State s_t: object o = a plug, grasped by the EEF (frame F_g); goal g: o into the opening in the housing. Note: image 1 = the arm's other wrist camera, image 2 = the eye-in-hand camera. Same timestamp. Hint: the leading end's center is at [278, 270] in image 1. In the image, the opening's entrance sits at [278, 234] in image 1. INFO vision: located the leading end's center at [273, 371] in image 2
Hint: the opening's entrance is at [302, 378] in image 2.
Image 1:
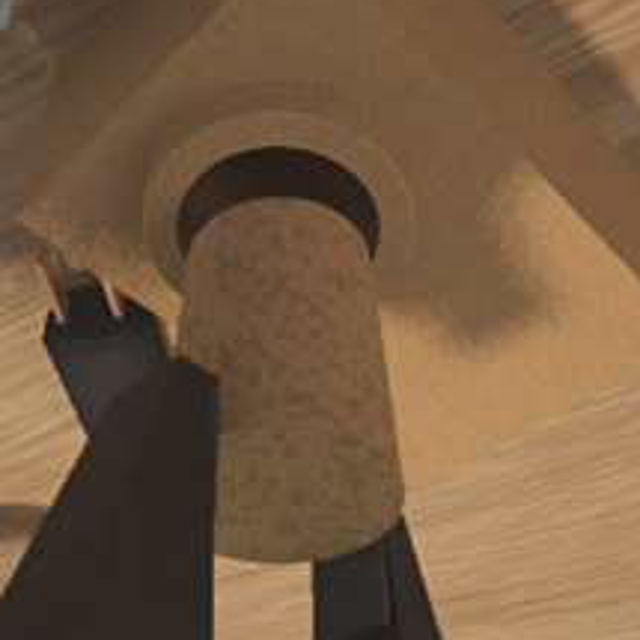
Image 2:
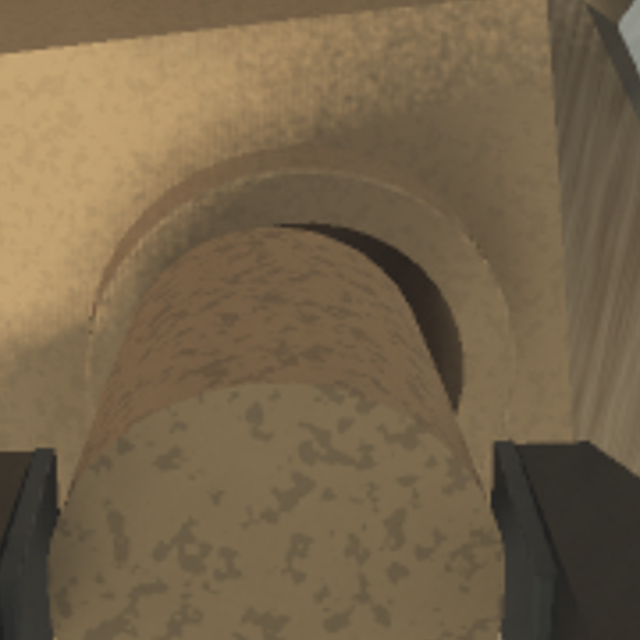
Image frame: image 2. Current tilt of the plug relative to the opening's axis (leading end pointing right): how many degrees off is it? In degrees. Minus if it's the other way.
+3

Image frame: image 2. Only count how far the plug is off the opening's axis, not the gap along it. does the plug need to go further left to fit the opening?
no

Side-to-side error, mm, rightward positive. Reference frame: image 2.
-3 mm

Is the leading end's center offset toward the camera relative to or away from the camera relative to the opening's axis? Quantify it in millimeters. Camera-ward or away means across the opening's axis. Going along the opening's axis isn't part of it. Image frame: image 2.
Toward, 3 mm

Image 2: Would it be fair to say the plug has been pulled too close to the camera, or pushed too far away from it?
pulled

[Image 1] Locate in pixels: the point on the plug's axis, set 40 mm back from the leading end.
[280, 490]

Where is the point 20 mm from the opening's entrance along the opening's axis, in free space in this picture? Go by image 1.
[275, 328]

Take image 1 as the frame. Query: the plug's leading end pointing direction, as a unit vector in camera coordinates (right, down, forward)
[0.00, -0.82, 0.57]

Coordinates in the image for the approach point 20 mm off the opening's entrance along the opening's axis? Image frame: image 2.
[320, 470]

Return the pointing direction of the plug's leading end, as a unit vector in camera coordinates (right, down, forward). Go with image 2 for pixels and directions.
[0.02, -0.25, 0.97]

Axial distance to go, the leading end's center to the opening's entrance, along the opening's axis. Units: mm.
4 mm

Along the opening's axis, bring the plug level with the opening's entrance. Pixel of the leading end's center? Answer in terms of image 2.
[271, 357]

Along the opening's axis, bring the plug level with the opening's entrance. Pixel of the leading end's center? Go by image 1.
[279, 254]
